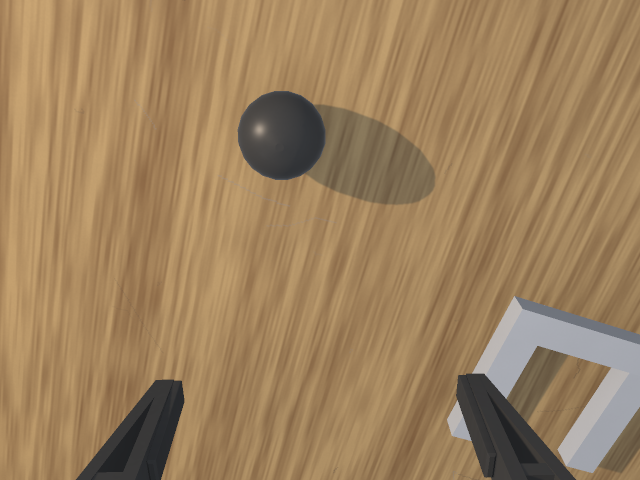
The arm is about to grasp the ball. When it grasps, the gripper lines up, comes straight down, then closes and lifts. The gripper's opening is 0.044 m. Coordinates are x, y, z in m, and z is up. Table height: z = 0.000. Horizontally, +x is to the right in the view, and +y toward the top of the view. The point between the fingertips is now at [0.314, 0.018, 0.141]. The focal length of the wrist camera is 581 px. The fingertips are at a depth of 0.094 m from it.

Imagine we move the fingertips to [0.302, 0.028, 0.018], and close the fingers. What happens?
It's held firmly, and lifts cleanly.

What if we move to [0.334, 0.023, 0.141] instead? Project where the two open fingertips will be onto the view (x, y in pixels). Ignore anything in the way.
[304, 362] and [582, 356]

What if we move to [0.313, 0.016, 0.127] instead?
[195, 347] and [433, 342]

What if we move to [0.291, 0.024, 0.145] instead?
[21, 375] and [312, 369]

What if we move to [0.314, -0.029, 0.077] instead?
[243, 376] and [392, 373]

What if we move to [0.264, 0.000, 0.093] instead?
[26, 325] and [204, 322]

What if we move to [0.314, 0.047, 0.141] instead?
[164, 225] and [476, 219]

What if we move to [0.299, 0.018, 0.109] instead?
[143, 293] and [352, 289]
